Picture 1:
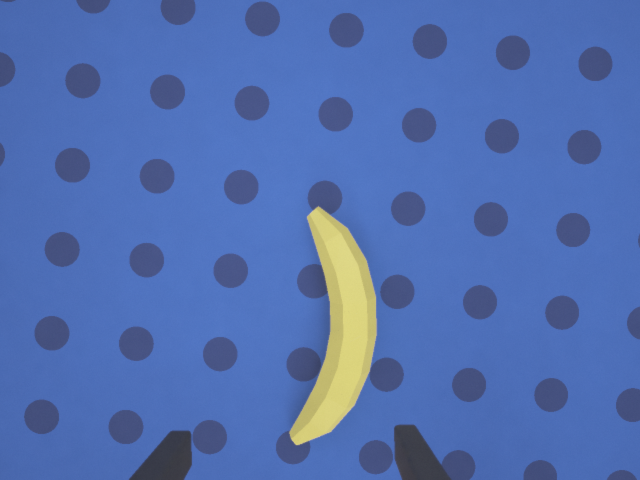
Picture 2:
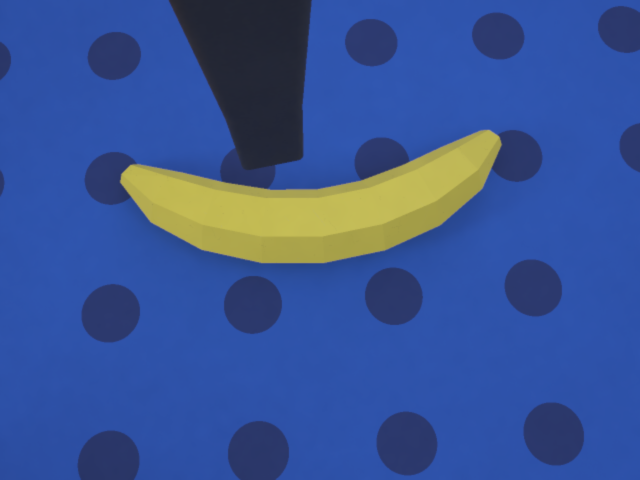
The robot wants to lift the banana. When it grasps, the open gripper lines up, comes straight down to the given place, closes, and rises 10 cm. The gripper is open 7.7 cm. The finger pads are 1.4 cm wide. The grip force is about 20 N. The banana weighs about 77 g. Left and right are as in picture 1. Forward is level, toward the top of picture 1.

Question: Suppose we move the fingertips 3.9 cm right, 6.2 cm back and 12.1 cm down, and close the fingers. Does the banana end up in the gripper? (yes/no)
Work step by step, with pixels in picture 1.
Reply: Open fingertips: [304, 442] and [415, 439]
Their height above the table: 0.7 cm
Way in: a finger hits the banana at [302, 437].
Answer: no

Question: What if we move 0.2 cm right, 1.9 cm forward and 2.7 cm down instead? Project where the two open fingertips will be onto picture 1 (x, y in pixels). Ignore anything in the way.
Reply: [214, 374] and [385, 369]

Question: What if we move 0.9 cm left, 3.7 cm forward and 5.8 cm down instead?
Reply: [208, 319] and [355, 315]

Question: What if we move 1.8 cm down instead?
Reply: [205, 425] and [386, 421]

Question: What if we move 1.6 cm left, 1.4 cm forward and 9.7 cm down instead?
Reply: [214, 343] and [337, 340]

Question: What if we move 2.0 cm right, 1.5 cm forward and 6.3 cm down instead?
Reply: [265, 357] and [408, 354]

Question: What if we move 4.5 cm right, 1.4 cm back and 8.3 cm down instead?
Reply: [312, 395] and [441, 392]
